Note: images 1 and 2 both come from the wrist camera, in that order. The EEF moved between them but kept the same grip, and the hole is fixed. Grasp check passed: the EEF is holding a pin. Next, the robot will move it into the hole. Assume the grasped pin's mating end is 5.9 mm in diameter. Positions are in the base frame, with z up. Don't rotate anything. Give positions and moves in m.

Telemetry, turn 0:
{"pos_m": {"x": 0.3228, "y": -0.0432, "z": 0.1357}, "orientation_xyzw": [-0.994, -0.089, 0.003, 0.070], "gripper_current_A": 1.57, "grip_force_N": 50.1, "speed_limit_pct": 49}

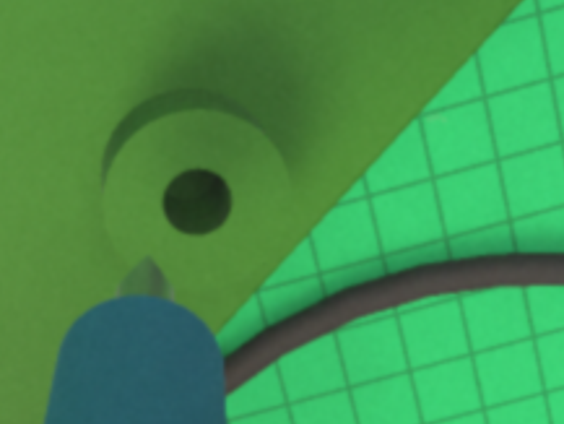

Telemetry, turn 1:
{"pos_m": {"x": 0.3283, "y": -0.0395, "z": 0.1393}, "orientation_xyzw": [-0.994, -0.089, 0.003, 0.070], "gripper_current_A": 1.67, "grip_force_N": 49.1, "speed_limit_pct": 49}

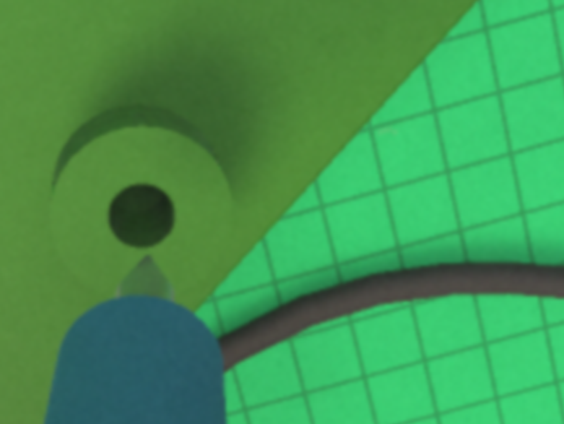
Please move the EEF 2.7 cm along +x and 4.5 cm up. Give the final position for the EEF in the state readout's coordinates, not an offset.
{"x": 0.3553, "y": -0.0395, "z": 0.1843}
